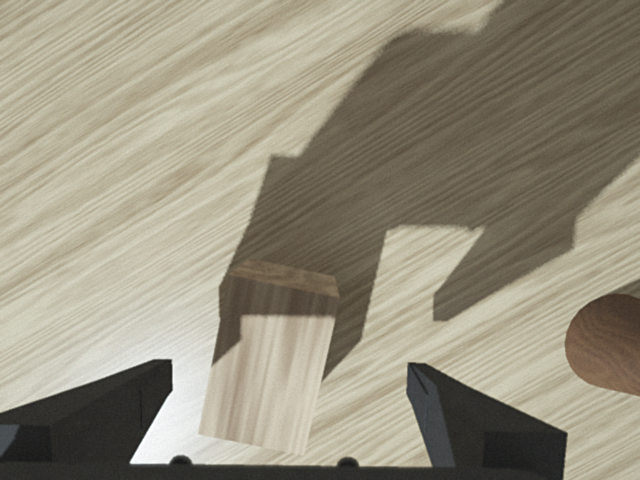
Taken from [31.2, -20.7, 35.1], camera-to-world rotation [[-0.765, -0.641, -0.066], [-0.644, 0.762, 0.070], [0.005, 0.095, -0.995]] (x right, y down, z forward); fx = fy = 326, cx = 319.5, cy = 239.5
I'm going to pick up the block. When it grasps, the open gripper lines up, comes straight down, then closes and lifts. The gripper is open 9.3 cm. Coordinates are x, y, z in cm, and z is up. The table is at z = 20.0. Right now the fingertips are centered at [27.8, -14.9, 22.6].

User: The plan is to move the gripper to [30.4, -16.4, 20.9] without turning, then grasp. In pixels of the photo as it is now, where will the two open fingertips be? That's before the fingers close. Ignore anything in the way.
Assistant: [163, 293] and [374, 297]

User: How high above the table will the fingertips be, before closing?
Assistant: 0.9 cm

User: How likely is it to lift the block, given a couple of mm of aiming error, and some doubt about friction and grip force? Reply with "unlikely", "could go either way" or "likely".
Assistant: likely

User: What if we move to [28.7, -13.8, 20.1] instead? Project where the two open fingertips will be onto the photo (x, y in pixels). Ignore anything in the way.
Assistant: [166, 353] and [361, 356]

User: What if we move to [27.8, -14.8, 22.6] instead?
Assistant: [171, 376] and [404, 379]
